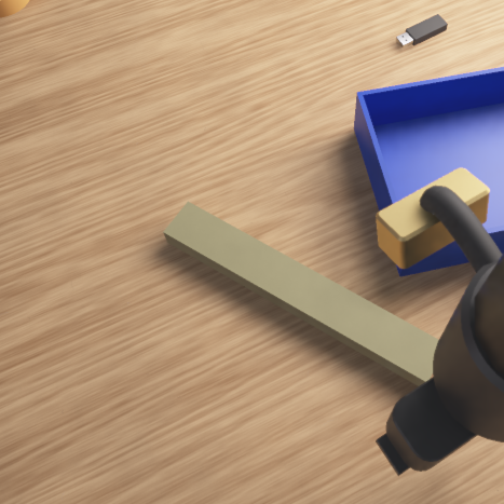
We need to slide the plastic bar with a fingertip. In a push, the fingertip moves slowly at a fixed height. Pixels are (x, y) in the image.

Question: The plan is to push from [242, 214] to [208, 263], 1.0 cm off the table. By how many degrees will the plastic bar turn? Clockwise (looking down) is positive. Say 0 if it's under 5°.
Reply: -18
